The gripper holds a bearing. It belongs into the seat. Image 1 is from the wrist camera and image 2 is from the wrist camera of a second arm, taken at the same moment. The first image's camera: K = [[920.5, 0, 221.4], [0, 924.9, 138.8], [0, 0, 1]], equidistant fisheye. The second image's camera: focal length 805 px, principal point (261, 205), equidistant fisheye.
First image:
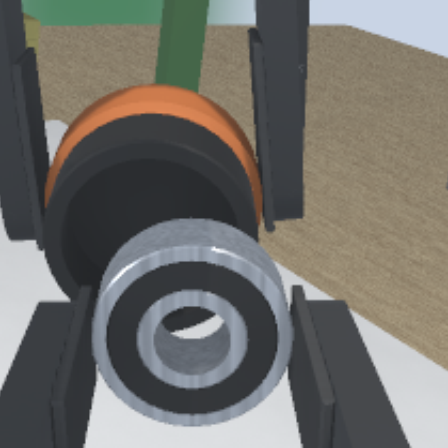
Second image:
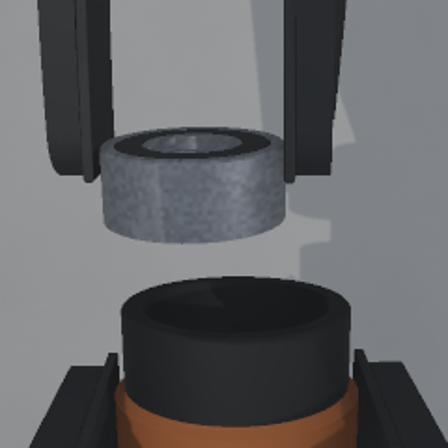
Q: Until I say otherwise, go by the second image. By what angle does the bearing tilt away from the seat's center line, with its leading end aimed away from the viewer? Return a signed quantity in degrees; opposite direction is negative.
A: 7

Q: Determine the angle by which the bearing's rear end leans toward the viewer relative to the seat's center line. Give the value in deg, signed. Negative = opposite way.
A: 7

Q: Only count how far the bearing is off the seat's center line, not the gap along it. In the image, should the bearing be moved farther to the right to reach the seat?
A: Yes

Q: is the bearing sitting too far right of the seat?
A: no

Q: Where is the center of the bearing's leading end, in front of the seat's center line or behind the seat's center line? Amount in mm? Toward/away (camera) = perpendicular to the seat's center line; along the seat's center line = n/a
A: Behind, 5 mm

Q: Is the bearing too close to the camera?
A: No.
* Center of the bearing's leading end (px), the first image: (192, 307)
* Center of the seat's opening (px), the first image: (149, 242)
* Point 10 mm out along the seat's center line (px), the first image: (147, 274)
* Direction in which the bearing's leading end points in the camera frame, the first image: [-0.03, -0.24, 0.97]
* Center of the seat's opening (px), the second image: (235, 303)
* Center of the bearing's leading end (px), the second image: (194, 215)
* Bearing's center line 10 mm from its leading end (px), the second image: (192, 148)
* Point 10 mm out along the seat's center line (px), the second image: (235, 235)
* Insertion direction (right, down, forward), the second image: [0.00, 0.99, 0.16]
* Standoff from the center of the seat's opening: 12 mm
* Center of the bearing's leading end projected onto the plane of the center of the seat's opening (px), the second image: (195, 295)
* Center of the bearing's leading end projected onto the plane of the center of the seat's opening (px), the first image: (191, 266)

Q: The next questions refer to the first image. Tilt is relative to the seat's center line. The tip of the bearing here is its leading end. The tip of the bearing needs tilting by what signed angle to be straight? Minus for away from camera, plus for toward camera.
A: +7°

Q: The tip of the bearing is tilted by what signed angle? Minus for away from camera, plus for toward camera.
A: -7°
